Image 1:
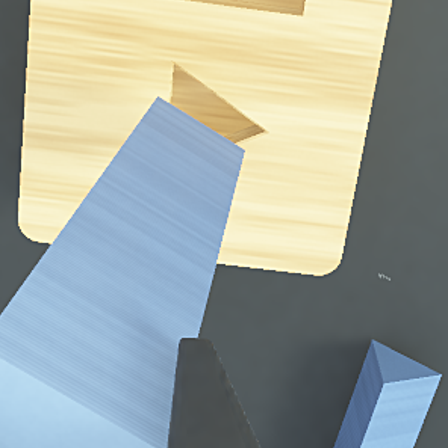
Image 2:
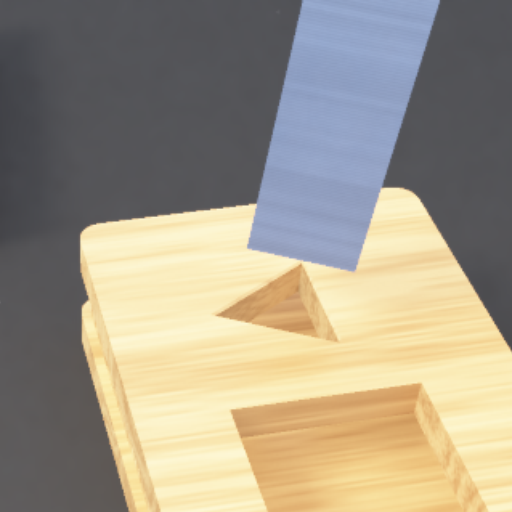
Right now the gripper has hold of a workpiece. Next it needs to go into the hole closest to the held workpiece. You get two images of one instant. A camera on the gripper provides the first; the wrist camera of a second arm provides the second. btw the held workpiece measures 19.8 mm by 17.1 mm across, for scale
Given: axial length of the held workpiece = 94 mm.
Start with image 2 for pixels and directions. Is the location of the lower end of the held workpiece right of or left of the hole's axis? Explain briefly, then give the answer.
Tip at x=304, y=241, hole at x=285, y=304
Gap along the axis ≈ 14.5 mm
Pushed straight in, it lands at x=295, y=302
Its miss has a component of 10.0 px right
Scale that way ≈ 5.31 px/mm
Offset = 10.0 / 5.31 = 1.9 mm
=> Right
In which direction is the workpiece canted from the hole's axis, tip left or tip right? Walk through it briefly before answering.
Tip at x=304, y=241
30 mm back along its center line: x=343, y=97
If it were straight, that would be at x=325, y=94
The difference has a component of 18.2 px right
At about 6.14 px/mm, that's 18.2 / 6.14 = 3.0 mm
Its rear end leans asin(3.0 / 30) = 6° that way, so its tip points left
=> Left
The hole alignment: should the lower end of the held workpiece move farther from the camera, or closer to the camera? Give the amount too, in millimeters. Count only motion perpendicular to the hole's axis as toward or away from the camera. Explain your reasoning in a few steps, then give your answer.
Image 2: tip at x=304, y=241, hole at x=285, y=304
Image 1: tip at x=186, y=146, hole at x=200, y=123
Let g be the gap along the axis, d the offset away from image 2's camera, and s the offset to the right in image 2
s ≈ 1.9 mm
In image 2 it looks 11.7 mm out along the axis: 0.77 g + 0.64 d = 11.7
In image 1 it looks 4.8 mm out along the axis: 0.32 g + 0.88 d - 0.35 s = 4.8
Solving: g = 14.4 mm, d = 1.0 mm
=> 1.0 mm closer
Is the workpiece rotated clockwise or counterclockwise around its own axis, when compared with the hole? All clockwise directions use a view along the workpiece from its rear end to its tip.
Counterclockwise
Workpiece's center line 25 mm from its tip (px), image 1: x=165, y=190
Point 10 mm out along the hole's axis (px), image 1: x=198, y=139
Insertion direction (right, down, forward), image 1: [-0.01, -0.34, 0.94]
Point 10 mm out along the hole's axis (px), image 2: x=291, y=262
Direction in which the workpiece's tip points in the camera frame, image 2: [-0.08, 0.65, 0.75]
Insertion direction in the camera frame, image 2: [0.02, 0.67, 0.74]
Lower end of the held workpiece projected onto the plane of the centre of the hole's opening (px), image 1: x=190, y=123
